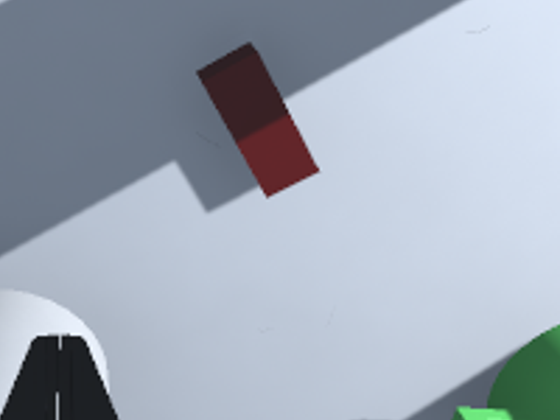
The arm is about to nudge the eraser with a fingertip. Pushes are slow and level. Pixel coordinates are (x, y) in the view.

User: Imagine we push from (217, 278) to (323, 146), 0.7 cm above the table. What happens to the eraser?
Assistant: It slides, and turns counterclockwise by about 25° (seen from above).
